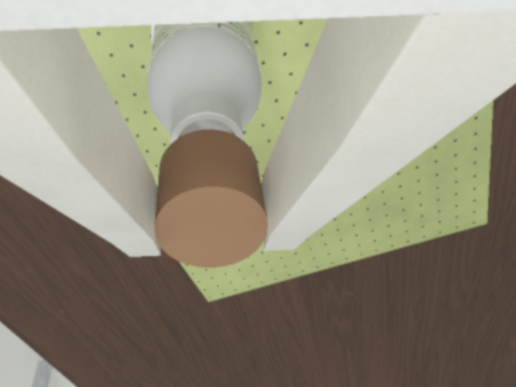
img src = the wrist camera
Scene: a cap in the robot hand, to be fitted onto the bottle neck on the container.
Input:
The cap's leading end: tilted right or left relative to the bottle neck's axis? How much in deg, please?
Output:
0 degrees

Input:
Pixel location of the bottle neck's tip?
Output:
(207,146)

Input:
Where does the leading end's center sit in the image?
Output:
(208,172)

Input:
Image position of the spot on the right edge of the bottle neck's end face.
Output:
(242,144)

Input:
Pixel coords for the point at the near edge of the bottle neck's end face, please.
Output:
(205,114)

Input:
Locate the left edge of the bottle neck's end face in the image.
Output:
(171,148)

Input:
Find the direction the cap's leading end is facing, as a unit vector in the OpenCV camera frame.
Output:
[-0.04, -0.73, 0.68]

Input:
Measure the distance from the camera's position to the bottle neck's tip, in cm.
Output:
15.3 cm

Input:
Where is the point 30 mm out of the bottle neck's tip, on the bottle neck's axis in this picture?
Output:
(210,206)

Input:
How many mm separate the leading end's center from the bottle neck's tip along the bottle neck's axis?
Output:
14.3 mm

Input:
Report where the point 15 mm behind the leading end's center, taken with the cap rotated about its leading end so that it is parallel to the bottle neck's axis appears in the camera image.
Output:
(210,203)

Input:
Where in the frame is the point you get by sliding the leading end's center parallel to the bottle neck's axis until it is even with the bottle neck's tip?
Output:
(207,145)

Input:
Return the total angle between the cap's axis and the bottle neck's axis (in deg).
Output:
0
